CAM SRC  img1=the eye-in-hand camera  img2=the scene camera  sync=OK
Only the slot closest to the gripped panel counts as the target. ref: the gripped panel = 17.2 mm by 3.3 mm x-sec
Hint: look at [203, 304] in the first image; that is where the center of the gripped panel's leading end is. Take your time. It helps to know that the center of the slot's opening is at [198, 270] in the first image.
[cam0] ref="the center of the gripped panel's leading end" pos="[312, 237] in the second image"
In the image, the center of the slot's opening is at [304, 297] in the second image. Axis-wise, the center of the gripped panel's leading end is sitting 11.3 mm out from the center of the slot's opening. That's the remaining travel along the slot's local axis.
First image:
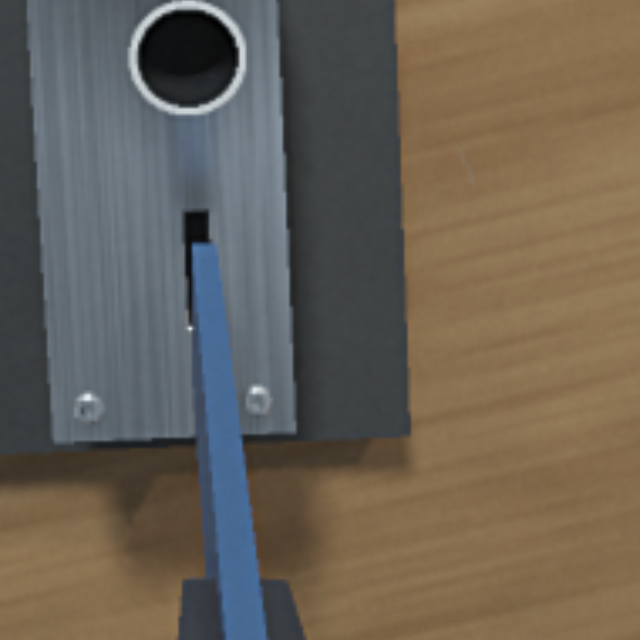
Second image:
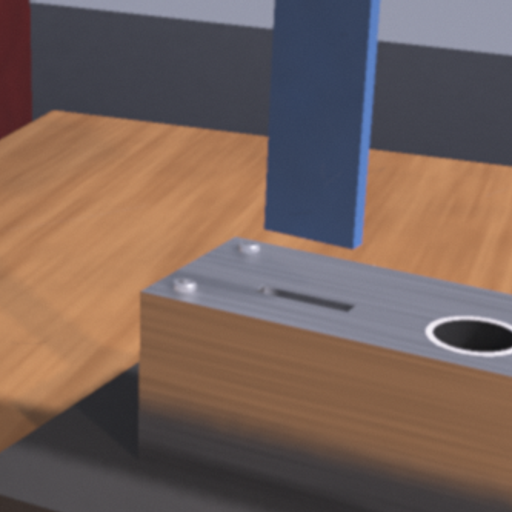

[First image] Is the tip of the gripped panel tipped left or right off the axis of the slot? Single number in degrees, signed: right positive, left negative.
-0.3

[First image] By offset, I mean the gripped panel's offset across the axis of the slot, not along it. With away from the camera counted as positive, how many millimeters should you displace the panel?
1 mm

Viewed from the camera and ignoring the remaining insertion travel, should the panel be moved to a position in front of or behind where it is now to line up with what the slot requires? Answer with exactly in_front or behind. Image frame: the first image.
behind

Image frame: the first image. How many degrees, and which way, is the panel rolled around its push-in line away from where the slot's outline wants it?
3.1° clockwise.

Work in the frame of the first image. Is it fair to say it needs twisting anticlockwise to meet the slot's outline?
Yes

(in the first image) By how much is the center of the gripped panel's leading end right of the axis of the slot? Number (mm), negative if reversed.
0
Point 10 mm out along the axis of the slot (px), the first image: [201, 305]
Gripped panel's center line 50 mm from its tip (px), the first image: [229, 567]
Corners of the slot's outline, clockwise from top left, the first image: [182, 212], [208, 211], [214, 327], [188, 328]
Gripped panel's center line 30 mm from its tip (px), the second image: [323, 62]
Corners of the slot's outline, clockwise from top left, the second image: [255, 291], [264, 284], [355, 304], [346, 311]
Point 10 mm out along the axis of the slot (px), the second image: [308, 243]
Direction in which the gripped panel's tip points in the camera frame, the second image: [-0.07, 0.91, 0.40]
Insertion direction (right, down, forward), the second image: [-0.07, 0.91, 0.40]
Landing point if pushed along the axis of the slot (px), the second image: [308, 299]
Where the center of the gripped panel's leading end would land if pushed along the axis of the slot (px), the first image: [200, 264]
